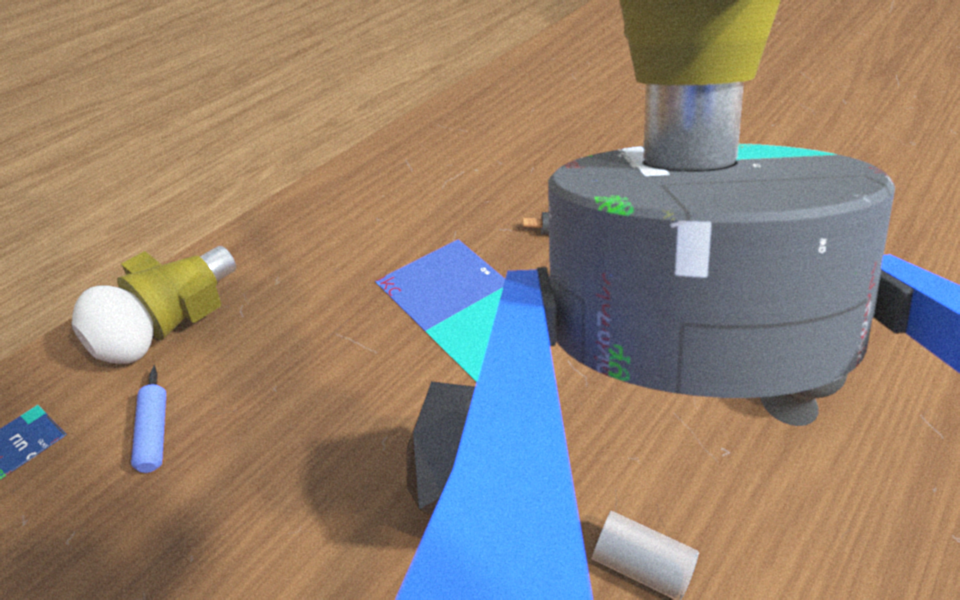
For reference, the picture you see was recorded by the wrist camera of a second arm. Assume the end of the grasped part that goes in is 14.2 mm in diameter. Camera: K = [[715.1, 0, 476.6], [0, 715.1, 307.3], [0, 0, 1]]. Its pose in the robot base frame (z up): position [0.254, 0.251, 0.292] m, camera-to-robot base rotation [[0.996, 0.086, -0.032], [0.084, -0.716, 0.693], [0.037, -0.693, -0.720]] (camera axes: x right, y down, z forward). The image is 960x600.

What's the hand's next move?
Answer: It's lined up and straight, so guide it straight in.

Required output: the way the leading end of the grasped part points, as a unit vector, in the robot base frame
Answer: [0.12, -0.39, -0.91]

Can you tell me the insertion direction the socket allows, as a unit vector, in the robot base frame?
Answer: [0.12, -0.39, -0.91]

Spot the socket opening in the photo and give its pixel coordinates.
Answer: x=689, y=162

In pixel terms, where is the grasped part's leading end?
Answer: x=689, y=161

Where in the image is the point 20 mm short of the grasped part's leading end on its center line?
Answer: x=697, y=24

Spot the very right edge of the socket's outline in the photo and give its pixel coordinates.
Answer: x=738, y=162

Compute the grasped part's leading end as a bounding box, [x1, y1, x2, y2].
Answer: [645, 152, 734, 170]

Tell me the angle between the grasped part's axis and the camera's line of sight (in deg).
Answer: 79 degrees

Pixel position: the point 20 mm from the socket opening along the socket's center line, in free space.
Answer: x=697, y=25

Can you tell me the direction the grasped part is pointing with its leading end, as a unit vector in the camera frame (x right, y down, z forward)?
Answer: [0.05, 0.92, 0.38]

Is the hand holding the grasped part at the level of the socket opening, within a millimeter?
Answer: yes

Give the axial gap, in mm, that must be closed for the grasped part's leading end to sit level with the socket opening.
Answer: 0.2 mm

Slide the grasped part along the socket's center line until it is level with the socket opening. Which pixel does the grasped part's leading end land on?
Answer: x=689, y=162
